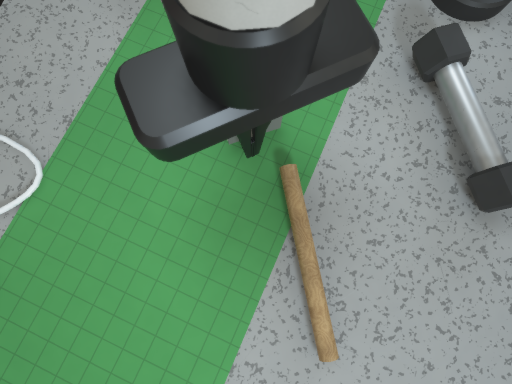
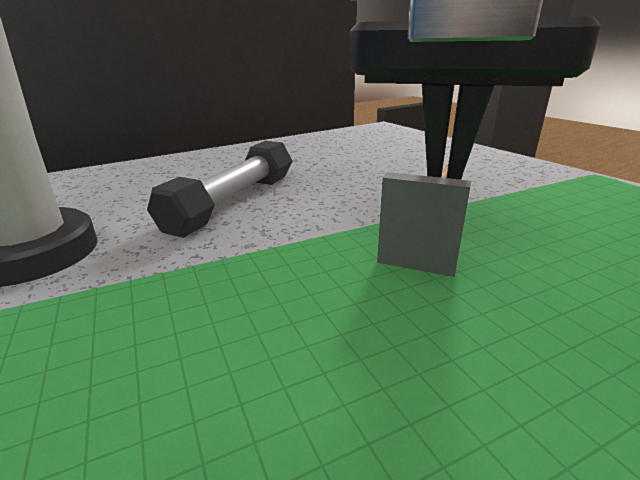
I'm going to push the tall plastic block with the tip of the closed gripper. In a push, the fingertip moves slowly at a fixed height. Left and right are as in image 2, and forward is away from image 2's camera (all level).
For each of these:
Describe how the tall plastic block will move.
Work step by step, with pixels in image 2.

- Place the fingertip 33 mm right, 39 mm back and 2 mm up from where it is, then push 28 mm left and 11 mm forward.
Center of mass: (420, 224)
Path: (501, 269) to (452, 261)
The line of the push goes through the center of mass.
That leaves almost no lever to turn it.
Answer: It slides along with almost no turn.
